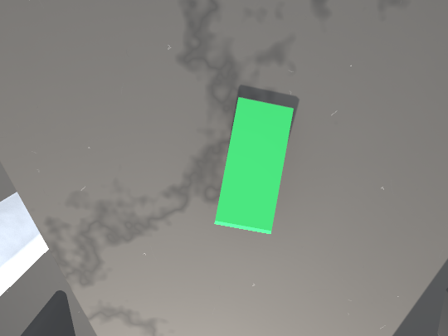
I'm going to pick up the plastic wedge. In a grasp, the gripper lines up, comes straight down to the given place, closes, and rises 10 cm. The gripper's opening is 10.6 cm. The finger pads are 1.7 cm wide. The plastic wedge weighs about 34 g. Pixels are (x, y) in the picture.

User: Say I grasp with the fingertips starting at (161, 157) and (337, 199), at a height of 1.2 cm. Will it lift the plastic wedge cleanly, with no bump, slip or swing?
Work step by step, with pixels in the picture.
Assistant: Way in: clear.
The fingers overlap it by 1.3 cm from their tips.
Width at the pads: 3.2 cm
Once gripped, the pads press on it head-on.
Weight: about 34 g
Center of mass: (251, 177), 0.1 cm horizontally from the middle of where it's gripped
The pads can hold that.
Answer: Yes
